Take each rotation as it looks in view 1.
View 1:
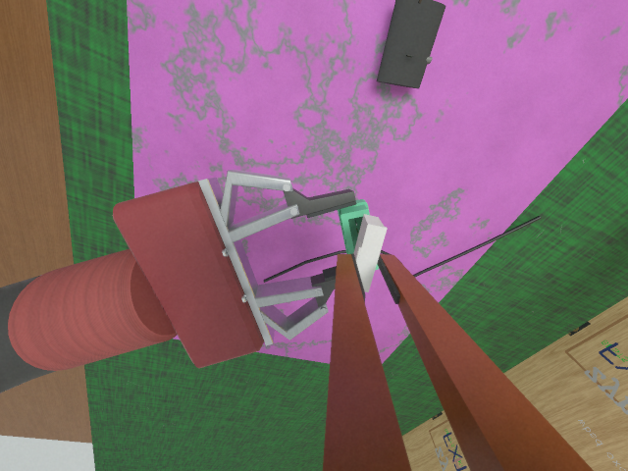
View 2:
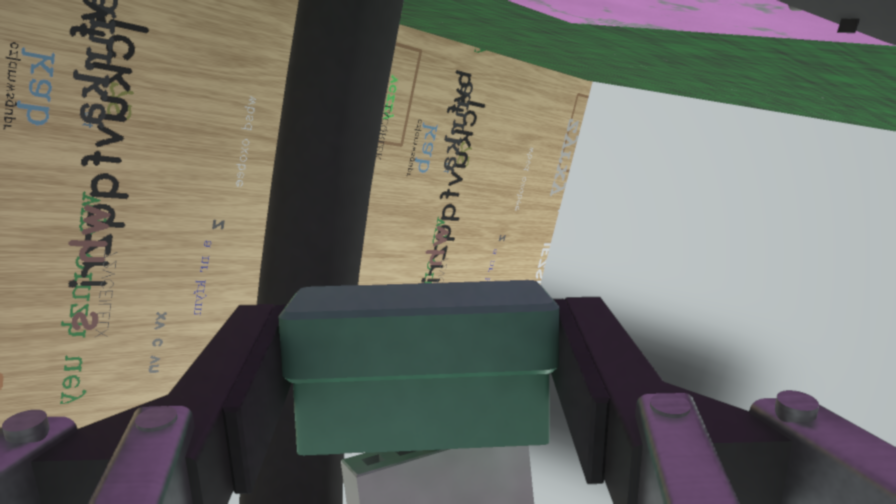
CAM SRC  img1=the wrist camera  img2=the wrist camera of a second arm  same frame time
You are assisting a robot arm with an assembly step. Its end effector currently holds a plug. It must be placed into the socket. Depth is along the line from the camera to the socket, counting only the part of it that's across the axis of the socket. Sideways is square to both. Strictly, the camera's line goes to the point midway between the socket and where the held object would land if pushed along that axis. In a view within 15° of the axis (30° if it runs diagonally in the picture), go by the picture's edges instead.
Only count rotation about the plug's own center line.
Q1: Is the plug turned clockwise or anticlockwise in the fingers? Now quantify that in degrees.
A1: clockwise, 11 degrees

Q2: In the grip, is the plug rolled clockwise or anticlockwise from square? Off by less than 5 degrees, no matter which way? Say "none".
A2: clockwise
